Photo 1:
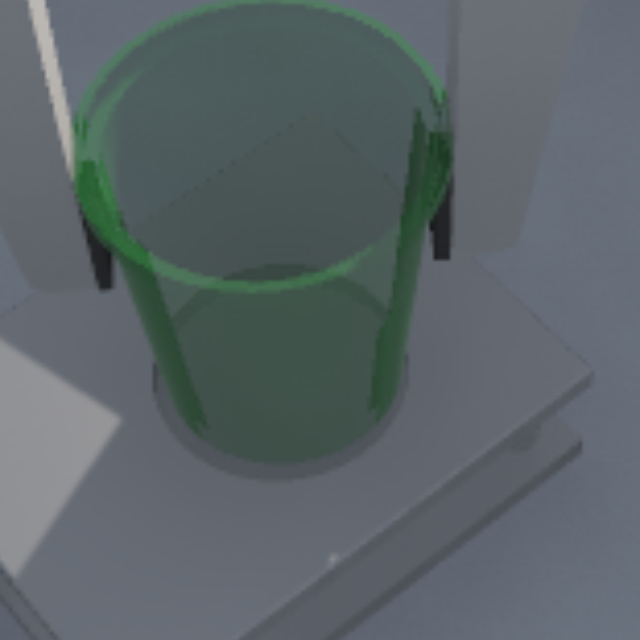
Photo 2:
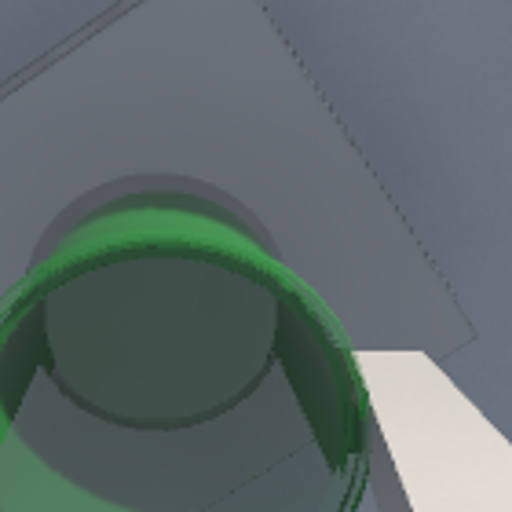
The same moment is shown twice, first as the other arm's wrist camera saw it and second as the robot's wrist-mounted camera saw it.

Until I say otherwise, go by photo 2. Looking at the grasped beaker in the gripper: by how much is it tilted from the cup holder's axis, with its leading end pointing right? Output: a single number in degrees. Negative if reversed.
0
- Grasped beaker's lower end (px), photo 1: [283, 360]
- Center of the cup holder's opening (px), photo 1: [280, 368]
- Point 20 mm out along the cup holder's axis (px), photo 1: [269, 262]
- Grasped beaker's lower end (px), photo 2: [160, 313]
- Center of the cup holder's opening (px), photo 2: [156, 304]
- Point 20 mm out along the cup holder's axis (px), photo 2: [155, 362]
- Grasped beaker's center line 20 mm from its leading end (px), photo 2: [160, 372]
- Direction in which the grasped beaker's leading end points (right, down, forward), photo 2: [0.00, -0.31, 0.95]
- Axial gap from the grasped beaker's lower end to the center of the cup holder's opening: 2.1 mm
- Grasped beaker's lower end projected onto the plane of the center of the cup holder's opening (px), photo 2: [160, 307]
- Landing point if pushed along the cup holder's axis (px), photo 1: [284, 370]
